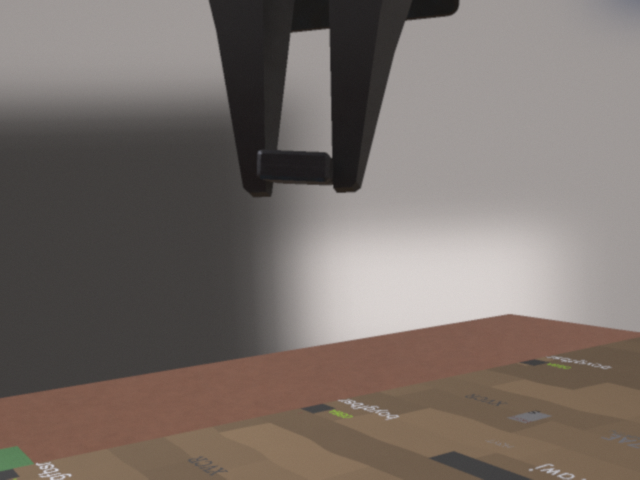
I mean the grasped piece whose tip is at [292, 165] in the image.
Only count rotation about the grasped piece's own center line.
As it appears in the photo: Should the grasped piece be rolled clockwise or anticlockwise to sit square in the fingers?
anticlockwise

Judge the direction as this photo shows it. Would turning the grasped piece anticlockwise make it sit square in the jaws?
yes

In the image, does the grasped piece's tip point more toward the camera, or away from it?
toward
